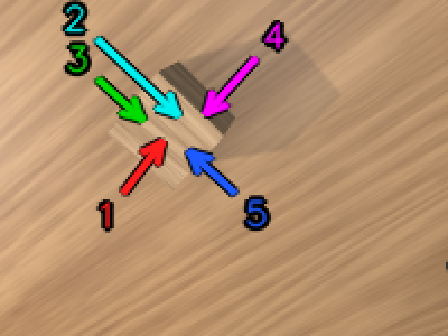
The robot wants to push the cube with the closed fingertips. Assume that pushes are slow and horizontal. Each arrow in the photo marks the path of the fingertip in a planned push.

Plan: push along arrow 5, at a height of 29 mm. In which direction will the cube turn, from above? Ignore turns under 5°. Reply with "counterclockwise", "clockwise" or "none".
none
